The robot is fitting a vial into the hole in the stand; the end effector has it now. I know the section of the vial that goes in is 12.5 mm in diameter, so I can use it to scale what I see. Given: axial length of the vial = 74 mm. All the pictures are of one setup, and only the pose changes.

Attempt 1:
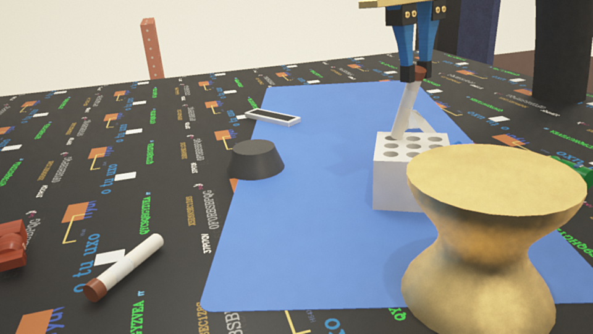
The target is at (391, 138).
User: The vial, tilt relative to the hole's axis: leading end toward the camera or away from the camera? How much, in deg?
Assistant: Away, 12.4°
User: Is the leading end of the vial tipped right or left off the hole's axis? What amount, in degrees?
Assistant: Left, 13.0°
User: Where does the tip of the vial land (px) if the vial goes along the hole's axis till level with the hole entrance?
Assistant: (396, 138)

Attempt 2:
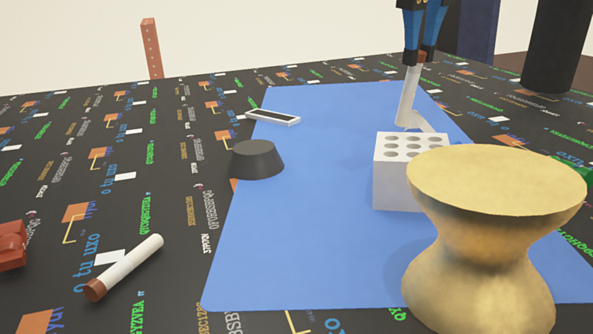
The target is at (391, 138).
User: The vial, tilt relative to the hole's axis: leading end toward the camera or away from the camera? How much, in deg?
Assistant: Away, 4.7°
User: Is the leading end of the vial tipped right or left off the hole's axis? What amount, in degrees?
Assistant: Left, 10.2°
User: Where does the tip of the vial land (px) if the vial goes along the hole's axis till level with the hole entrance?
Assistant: (400, 136)

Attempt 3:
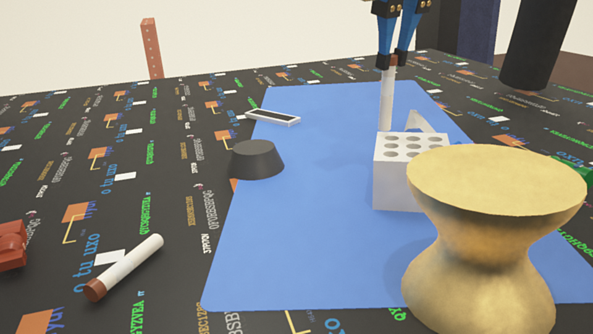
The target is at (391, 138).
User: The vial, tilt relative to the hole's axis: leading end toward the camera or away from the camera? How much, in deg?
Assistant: Away, 0.4°
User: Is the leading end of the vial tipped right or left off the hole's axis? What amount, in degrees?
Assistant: Left, 2.6°
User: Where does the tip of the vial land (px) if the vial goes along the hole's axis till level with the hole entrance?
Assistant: (384, 136)

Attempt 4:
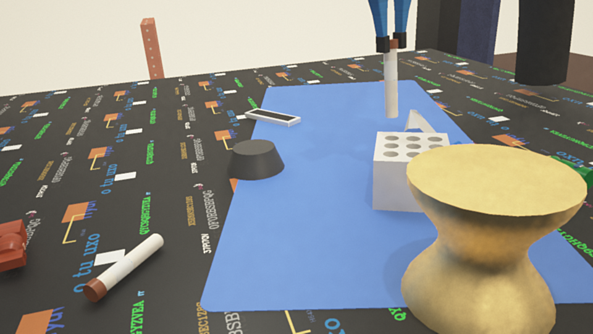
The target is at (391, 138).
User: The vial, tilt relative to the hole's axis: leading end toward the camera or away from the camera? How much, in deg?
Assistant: Toward, 5.9°
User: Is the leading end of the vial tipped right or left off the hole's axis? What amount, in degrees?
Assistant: Right, 3.2°
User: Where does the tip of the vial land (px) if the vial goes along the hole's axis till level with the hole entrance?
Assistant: (390, 137)

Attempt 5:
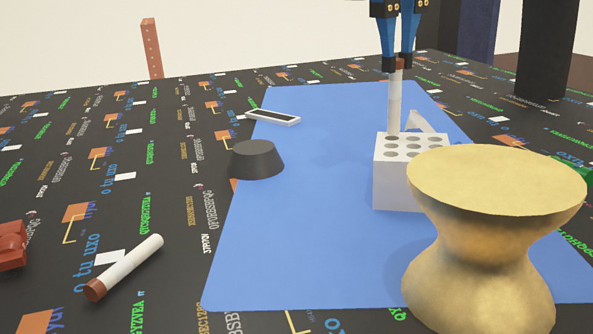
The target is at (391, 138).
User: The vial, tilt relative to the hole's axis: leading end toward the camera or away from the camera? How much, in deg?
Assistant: 0.0°
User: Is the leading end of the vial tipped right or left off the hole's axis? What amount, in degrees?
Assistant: 0.0°
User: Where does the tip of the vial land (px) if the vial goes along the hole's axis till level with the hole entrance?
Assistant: (393, 137)
